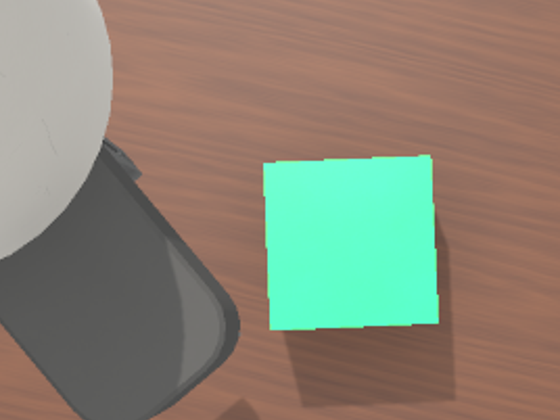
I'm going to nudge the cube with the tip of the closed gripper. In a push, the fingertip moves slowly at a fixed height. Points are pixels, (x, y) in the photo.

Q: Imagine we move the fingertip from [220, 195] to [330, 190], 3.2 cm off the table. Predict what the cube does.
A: It slides, and turns clockwise by about 30° (seen from above).

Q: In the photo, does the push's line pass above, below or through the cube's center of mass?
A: Above it

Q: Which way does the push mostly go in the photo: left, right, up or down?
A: right
